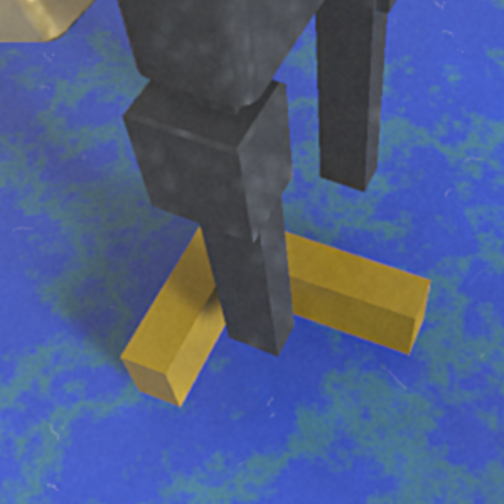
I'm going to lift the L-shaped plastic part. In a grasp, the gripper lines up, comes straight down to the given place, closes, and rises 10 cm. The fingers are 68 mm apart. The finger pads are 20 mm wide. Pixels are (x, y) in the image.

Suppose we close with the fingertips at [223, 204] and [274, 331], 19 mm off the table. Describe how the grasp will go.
It's held firmly, and lifts cleanly.
